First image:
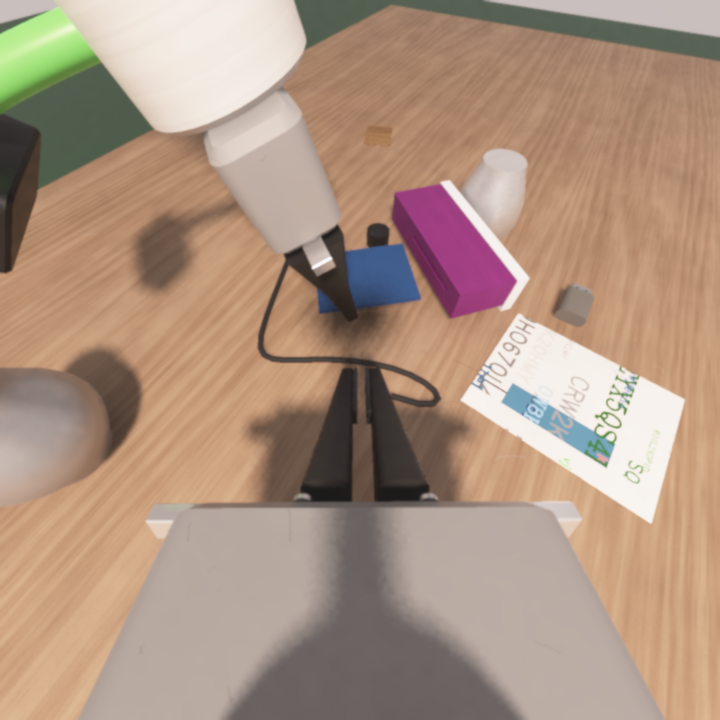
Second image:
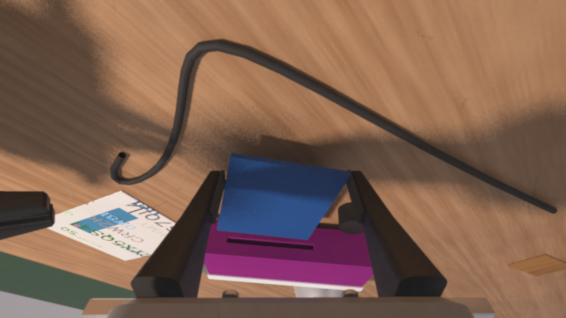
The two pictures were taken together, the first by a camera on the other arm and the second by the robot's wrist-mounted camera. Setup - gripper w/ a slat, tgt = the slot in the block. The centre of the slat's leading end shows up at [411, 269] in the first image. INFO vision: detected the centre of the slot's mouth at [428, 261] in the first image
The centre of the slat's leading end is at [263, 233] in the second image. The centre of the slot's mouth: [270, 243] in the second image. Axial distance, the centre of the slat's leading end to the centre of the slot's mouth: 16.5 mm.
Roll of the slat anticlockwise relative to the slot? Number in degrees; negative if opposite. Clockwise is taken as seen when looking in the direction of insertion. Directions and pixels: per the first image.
3.8
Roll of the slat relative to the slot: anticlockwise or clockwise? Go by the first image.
anticlockwise
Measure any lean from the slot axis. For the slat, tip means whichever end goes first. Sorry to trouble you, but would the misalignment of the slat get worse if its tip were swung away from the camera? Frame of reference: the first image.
No
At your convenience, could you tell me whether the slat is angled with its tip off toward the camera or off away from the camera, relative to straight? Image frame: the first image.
Toward
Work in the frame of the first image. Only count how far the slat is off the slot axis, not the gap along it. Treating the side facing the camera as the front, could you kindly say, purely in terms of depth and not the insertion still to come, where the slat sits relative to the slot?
In front of it
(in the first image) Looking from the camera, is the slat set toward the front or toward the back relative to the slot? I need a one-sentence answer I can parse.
It is set toward the front.
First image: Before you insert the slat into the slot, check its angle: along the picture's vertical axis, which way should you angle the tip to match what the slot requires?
Up
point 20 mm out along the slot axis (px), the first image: [404, 266]
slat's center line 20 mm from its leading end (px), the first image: [384, 273]
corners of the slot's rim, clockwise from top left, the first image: [413, 234], [446, 287], [445, 291], [412, 237]
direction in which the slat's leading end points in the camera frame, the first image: [0.99, -0.14, 0.02]
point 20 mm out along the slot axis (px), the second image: [271, 230]
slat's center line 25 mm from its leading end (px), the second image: [272, 213]
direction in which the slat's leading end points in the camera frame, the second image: [-0.25, 0.65, 0.72]
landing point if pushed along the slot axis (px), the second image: [263, 243]
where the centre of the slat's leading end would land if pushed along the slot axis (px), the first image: [431, 265]
